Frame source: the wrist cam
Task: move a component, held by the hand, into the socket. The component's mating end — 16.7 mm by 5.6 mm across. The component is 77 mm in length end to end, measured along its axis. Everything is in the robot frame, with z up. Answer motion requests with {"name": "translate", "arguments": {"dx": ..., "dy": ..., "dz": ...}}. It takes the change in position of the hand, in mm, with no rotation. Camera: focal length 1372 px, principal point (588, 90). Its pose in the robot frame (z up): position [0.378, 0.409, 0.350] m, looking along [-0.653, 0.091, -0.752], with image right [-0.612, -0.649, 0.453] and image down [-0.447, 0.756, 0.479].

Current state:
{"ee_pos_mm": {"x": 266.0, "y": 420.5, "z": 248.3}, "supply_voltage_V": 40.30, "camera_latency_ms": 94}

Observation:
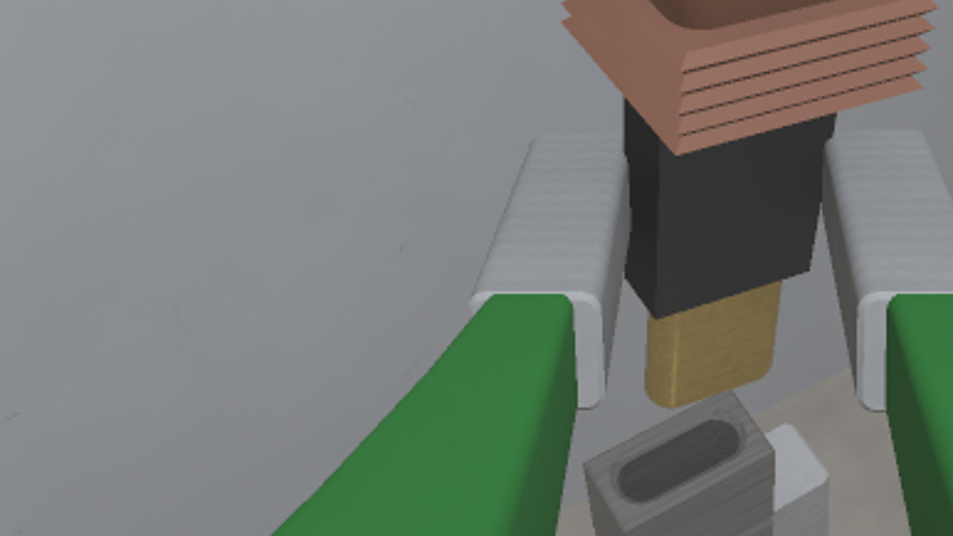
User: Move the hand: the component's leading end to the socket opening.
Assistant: {"name": "translate", "arguments": {"dx": -10.1, "dy": 11.8, "dz": -3.2}}
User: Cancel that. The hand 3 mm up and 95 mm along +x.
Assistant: {"name": "translate", "arguments": {"dx": 95.0, "dy": 0.0, "dz": 3.0}}
